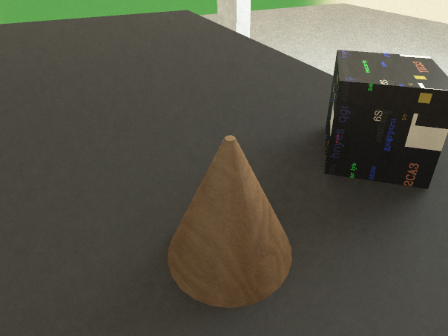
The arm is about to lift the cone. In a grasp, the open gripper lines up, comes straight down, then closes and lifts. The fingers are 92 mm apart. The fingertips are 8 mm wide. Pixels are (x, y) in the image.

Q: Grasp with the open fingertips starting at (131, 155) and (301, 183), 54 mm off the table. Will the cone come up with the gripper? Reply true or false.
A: true
